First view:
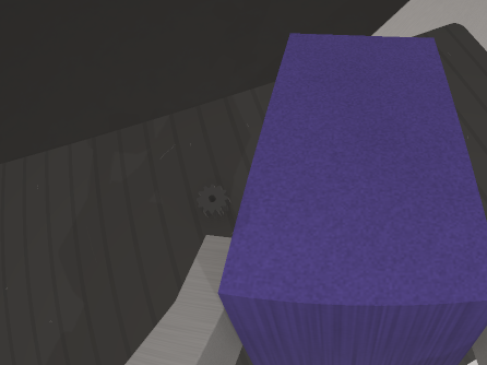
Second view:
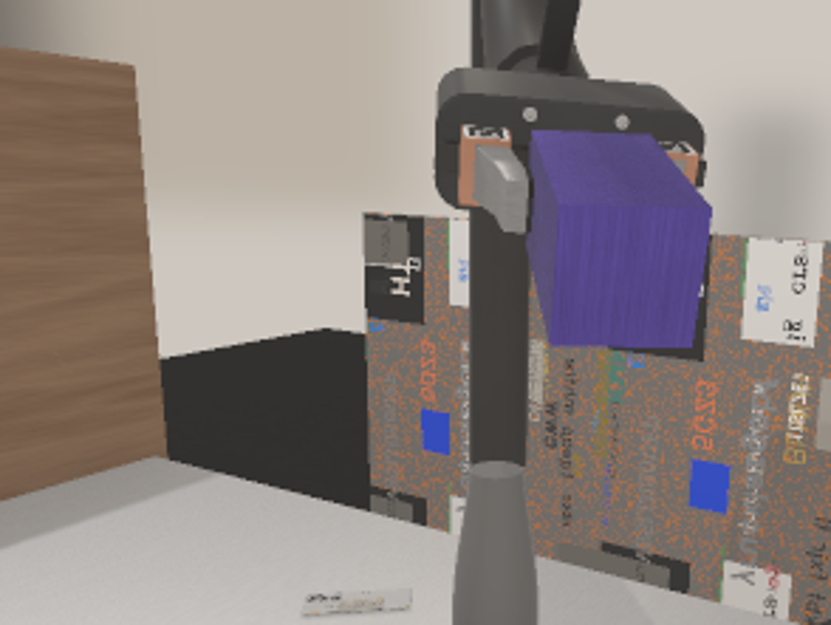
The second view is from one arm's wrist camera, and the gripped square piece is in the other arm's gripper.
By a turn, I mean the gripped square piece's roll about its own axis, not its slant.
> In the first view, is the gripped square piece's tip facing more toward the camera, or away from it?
away

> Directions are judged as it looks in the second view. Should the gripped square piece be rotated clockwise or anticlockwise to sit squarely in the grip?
clockwise

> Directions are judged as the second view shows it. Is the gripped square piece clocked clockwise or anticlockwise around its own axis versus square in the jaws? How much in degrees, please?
2 degrees anticlockwise

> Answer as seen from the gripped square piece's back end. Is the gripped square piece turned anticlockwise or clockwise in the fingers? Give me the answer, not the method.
clockwise
